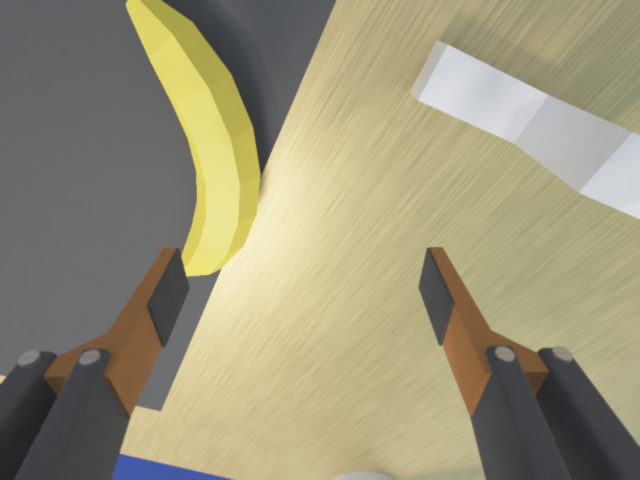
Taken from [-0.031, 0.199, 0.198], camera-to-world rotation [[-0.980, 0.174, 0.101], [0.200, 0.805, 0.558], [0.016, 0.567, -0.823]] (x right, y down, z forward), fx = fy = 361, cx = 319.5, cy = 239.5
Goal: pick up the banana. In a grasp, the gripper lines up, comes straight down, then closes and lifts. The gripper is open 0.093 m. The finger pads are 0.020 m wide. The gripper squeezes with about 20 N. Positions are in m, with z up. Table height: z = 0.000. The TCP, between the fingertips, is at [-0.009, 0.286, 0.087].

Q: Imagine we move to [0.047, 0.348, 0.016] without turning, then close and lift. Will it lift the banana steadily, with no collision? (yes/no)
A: no
